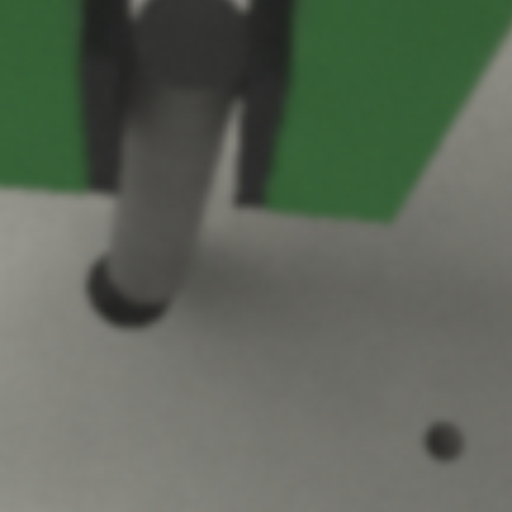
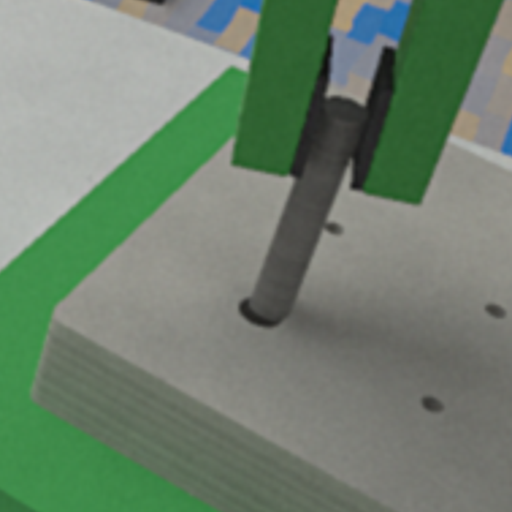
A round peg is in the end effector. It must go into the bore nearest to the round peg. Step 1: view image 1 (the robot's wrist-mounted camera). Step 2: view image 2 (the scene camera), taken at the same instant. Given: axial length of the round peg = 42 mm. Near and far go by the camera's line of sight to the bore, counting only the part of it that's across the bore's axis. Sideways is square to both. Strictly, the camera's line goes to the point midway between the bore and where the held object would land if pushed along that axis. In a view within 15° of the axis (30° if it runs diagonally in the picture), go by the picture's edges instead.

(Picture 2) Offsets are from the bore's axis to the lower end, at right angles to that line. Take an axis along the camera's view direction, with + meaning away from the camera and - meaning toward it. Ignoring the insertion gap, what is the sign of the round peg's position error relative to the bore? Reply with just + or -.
+
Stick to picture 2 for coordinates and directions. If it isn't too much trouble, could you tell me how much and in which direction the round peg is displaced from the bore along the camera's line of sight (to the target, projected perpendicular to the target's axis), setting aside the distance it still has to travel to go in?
2.5 mm away from the camera
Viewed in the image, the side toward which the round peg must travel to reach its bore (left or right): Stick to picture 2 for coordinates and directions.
Left
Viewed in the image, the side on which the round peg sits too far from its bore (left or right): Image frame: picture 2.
Right
